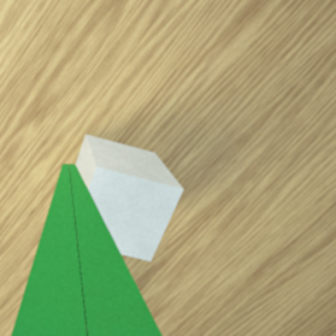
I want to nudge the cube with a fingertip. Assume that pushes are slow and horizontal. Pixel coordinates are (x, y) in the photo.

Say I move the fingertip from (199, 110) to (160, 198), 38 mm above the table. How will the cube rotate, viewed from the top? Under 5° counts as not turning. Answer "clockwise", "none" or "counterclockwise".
clockwise
